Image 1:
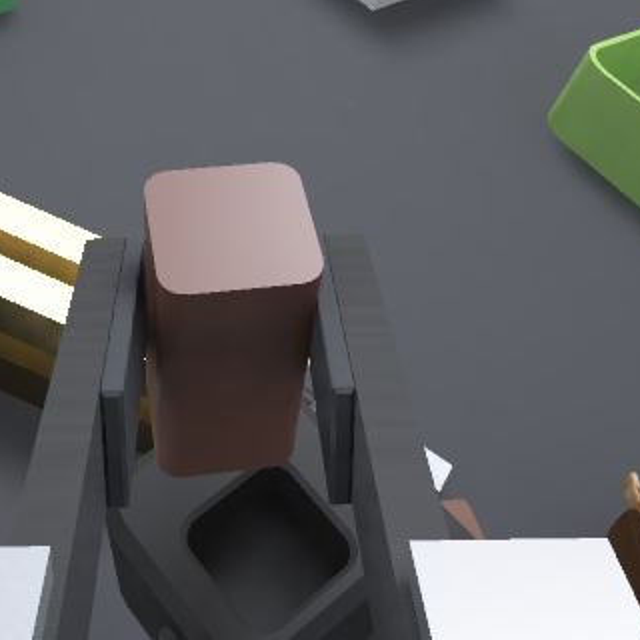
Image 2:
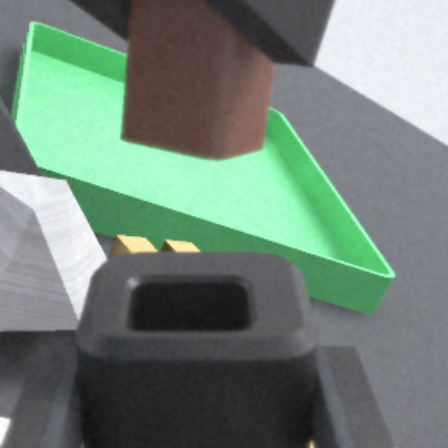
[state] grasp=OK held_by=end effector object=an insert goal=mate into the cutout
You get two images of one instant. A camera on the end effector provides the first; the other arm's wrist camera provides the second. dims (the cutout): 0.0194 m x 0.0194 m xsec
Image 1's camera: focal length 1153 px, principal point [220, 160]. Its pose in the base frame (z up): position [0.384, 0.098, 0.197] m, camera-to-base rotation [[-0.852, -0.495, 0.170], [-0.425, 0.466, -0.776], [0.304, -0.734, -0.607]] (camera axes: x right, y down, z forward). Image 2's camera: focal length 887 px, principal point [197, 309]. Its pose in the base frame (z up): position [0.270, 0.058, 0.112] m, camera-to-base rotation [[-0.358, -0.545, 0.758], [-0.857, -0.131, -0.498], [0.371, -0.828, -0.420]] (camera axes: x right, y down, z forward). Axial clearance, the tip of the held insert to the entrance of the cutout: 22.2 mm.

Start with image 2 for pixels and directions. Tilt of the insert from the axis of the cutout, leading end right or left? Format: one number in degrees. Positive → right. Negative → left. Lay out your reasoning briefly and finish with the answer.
Leading end at [192, 143]
20 mm back along its center line: [207, 15]
If it were straight, that would be at [192, 15]
The difference has a component of 14.6 px right
At about 6.53 px/mm, that's 14.6 / 6.53 = 2.2 mm
Its tail end leans asin(2.2 / 20) = 6° that way, so its leading end points left
Answer: -6
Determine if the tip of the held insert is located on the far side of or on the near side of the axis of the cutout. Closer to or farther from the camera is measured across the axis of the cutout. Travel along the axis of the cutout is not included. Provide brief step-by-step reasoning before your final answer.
Image 2: leading end at [192, 143], cutout at [188, 301]
Image 1: leading end at [218, 411], cutout at [268, 541]
Let g be the gap along the axis, d the offset away from image 2's camera, and s the offset to the right in image 2
s ≈ 0.7 mm
In image 2 it looks 25.6 mm out along the axis: 0.9 g + 0.43 d = 25.6
In image 1 it looks -9.1 mm across the axis (right is positive): -0.73 d + 0.68 s = -9.1
Solving: g = 22.2 mm, d = 13.1 mm
Answer: Far side
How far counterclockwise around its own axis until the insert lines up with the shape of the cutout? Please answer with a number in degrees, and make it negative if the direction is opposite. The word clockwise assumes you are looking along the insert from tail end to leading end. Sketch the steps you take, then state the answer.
Across its leading end, its midline runs from [144, 133] to [244, 155]
Matched to the cutout, that would run from [135, 137] to [250, 150]
So it's rolled about 30° clockwise
Answer: 30
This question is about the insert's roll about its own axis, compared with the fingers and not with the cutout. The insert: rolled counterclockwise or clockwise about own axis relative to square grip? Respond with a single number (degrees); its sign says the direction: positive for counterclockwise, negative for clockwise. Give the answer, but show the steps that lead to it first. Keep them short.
Across its leading end, its midline runs from [144, 133] to [244, 155]
Square in the fingers, that would run from [149, 132] to [239, 156]
So it's rolled about 8° counterclockwise
Answer: 8
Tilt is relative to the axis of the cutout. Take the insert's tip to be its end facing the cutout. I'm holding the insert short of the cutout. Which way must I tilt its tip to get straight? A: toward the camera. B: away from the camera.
B
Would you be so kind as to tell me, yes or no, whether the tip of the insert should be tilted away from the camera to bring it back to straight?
Yes
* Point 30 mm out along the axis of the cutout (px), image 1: [278, 462]
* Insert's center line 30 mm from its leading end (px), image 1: [228, 274]
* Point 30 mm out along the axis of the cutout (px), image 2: [188, 115]
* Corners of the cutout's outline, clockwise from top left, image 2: [132, 276], [246, 276], [252, 329], [123, 329]
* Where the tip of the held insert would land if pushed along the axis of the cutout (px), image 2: [193, 269]
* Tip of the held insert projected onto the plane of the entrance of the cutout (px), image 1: [217, 472]
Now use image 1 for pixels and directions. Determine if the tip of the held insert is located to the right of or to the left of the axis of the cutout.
Left
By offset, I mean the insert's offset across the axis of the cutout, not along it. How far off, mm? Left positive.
8.4 mm
